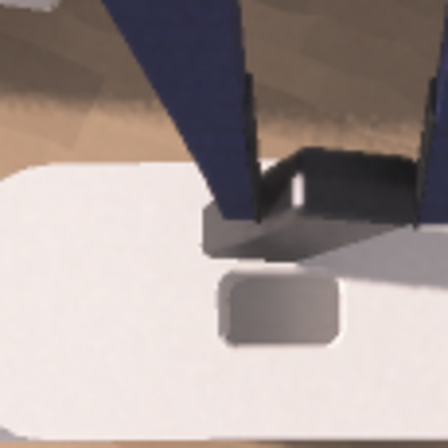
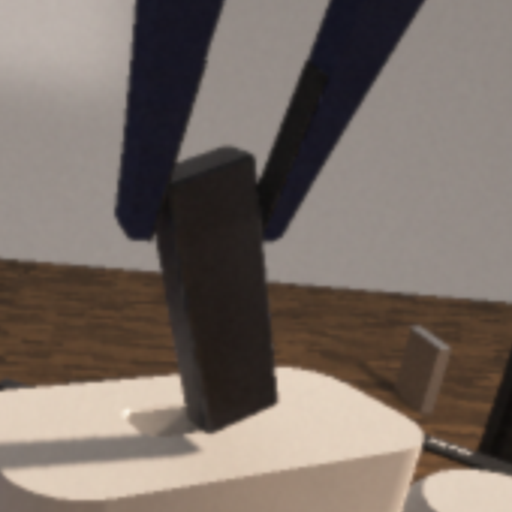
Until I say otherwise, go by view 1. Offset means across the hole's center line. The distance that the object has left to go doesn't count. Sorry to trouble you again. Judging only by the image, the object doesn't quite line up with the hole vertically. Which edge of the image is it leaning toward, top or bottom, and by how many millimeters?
Top, 10.6 mm
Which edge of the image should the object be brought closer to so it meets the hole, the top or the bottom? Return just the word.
bottom
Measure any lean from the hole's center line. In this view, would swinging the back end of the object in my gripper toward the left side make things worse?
No
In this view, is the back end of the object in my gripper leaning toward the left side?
No
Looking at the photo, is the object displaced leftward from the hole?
Yes
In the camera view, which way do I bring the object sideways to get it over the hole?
To the right
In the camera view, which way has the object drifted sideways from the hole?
To the left
